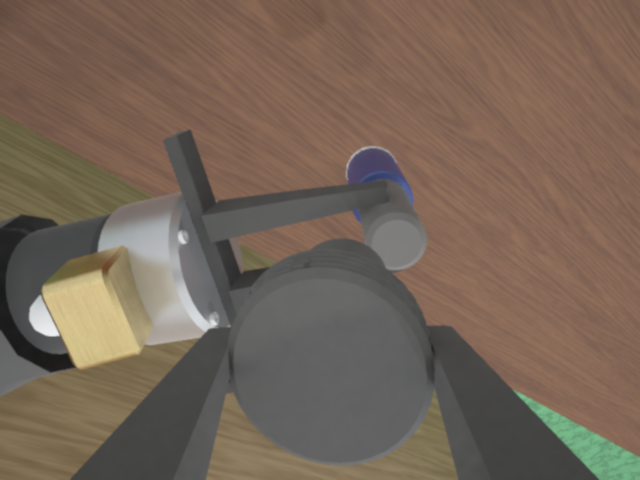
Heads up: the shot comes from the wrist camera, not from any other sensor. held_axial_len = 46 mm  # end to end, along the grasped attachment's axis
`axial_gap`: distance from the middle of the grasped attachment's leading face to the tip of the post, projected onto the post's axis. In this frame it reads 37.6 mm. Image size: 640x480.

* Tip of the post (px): [396, 243]
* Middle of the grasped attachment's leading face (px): [342, 281]
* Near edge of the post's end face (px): [392, 220]
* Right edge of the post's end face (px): [421, 238]
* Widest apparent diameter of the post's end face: 50 px
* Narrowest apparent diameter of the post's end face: 46 px
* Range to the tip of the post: 19.1 cm
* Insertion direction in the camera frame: [0.01, -0.33, 0.94]
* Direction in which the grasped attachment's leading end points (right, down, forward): [0.09, -0.33, 0.94]
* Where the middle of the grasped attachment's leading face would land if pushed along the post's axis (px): [339, 236]

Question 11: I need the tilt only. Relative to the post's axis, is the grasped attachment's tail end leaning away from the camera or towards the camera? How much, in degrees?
1 deg towards

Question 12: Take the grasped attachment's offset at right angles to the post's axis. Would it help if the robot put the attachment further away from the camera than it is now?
Yes

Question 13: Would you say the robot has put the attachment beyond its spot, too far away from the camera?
No

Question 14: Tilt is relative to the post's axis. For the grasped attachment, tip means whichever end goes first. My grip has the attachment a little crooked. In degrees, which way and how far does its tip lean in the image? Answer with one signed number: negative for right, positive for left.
-5°

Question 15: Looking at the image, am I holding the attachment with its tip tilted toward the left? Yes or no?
No
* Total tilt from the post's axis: 5 deg
